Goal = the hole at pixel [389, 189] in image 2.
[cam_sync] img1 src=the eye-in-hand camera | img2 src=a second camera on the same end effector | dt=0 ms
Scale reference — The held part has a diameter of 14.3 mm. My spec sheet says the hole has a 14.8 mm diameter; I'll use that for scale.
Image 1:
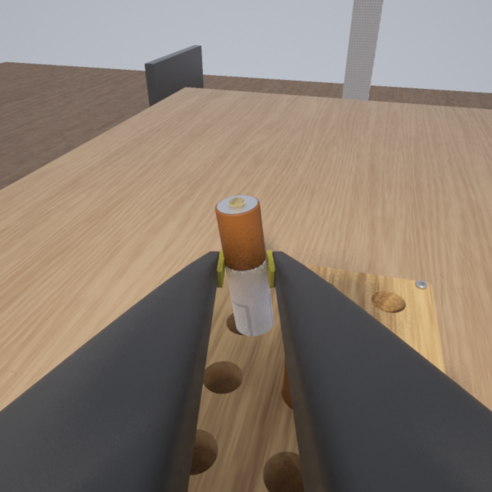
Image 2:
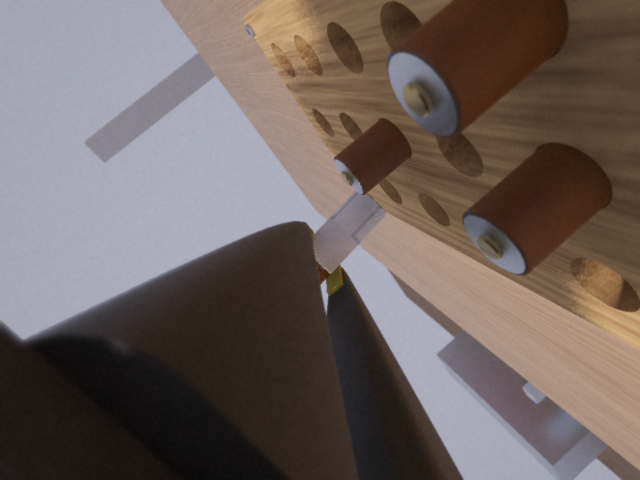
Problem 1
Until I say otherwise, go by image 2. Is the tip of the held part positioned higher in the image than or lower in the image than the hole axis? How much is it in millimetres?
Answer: 0.8 mm higher
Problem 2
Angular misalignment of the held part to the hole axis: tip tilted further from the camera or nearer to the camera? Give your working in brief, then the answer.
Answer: If it were straight, the held part would be seen about 77° from end-on
It's seen about 80° from end-on
Its back end leans 80 - 77 = 3° further from the camera, so its tip points nearer to the camera
=> nearer
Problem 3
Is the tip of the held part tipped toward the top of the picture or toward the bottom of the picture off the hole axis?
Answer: up
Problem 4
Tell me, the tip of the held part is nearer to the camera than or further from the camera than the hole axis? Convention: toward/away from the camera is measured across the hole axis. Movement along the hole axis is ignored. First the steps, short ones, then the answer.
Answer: Image 2: tip at (372, 201), hole at (389, 189)
Image 1: tip at (254, 323), hole at (243, 322)
Let g be the gap along the axis, d the offset away from image 2's camera, and s the offset downward in image 2
s ≈ -0.8 mm
In image 2 it looks 7.4 mm out along the axis: 0.96 g + 0.27 d = 7.4
In image 1 it looks -0.4 mm out along the axis: 0.73 g + 0.66 d - 0.17 s = -0.4
Solving: g = 11.5 mm, d = -13.6 mm
=> nearer
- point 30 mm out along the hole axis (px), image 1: (243, 263)
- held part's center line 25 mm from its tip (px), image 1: (246, 269)
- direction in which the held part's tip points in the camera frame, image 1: [0.12, 0.85, 0.52]
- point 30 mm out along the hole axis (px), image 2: (331, 238)
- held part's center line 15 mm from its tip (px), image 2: (343, 231)
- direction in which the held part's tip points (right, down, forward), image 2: [0.69, -0.73, 0.01]
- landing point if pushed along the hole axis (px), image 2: (395, 181)
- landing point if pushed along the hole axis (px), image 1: (254, 345)
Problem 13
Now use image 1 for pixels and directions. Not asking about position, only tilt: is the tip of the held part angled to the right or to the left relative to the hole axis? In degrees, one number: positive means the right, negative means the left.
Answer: 7
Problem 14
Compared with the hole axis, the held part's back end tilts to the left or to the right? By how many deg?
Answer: 7° left
